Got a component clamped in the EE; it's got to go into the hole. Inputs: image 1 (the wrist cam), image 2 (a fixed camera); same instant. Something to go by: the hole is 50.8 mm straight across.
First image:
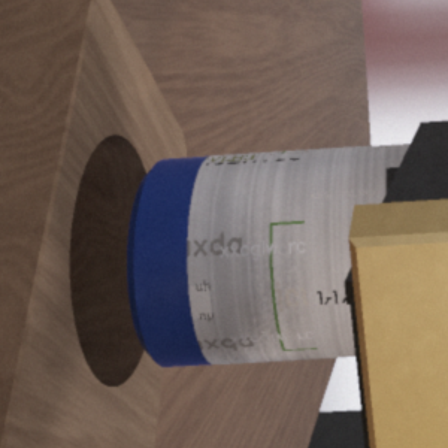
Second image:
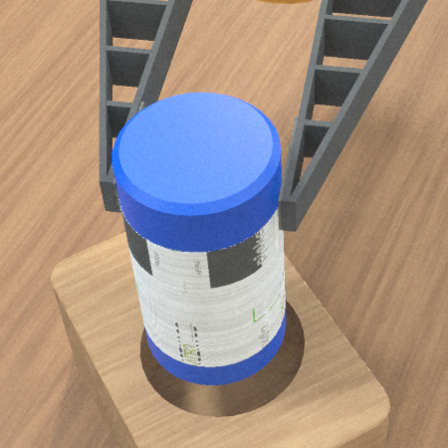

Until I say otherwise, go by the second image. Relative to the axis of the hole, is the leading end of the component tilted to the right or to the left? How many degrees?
0.0°
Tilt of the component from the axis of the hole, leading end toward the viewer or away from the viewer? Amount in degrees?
away, 0.2°
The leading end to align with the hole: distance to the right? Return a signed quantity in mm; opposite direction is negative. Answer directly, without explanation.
+1
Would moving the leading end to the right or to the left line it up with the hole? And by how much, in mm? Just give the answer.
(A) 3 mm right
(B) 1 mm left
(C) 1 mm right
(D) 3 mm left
C
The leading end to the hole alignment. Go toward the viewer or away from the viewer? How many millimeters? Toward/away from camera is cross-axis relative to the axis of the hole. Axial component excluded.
0 mm
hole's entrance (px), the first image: [119, 257]
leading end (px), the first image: [158, 261]
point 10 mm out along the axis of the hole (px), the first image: [167, 254]
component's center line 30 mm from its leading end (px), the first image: [302, 252]
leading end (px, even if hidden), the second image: [216, 328]
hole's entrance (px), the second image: [222, 343]
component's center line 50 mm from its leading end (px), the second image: [204, 222]
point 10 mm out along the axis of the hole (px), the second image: [220, 324]
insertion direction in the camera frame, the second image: [0.02, 0.68, 0.73]
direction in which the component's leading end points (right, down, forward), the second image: [0.02, 0.68, 0.73]
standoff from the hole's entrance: 8 mm
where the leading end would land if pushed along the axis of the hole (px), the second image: [218, 342]
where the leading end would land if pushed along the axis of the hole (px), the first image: [120, 263]
